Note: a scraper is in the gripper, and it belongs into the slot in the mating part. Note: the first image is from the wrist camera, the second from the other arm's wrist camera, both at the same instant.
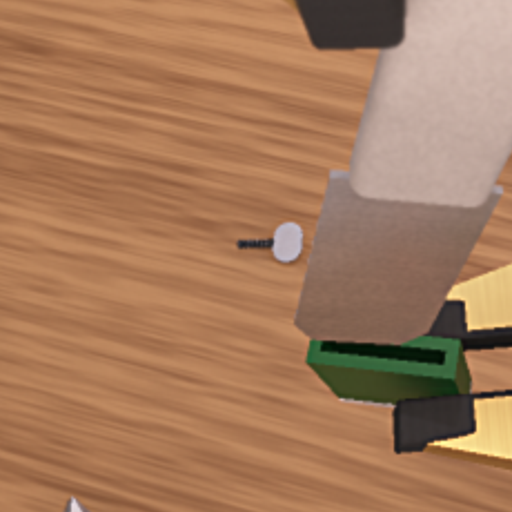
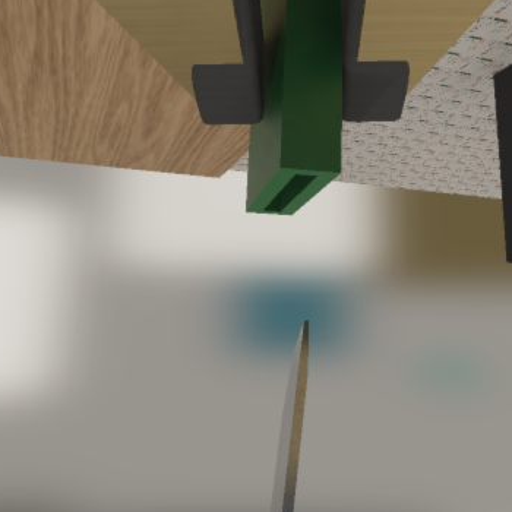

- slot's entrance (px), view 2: (286, 195)

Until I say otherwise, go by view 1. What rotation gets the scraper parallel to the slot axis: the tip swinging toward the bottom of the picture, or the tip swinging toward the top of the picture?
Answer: up

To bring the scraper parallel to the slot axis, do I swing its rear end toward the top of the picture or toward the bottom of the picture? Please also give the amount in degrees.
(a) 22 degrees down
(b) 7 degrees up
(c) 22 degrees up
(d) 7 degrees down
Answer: d
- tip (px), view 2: (300, 339)
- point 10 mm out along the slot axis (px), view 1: (376, 339)

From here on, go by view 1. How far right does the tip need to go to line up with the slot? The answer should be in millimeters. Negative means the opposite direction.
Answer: +2.1

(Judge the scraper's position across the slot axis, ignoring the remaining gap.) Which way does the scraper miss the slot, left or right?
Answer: left

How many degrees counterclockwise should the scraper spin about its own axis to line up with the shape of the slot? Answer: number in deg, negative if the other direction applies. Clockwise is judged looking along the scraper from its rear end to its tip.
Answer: -8

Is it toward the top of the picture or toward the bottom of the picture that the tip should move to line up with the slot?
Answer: up
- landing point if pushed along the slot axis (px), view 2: (303, 199)
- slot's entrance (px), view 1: (382, 350)
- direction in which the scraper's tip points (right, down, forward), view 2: [0.11, -0.81, 0.57]
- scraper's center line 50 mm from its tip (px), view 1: (400, 227)
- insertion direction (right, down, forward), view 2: [0.02, -0.95, 0.31]
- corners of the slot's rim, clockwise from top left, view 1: (322, 336), (446, 350), (444, 365), (319, 351)
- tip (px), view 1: (356, 340)
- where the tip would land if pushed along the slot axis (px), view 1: (372, 364)
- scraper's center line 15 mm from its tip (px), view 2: (287, 450)
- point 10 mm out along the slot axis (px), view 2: (284, 261)
